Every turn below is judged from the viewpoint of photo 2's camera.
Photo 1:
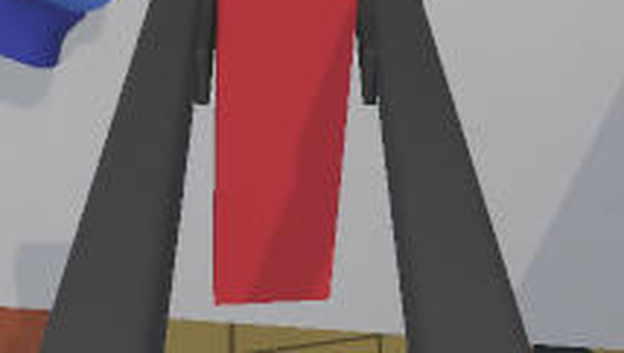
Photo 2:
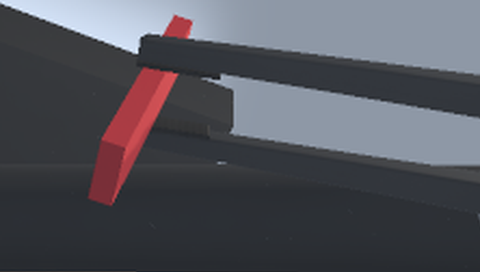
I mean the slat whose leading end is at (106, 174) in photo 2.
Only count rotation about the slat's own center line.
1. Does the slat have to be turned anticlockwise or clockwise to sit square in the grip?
Anticlockwise
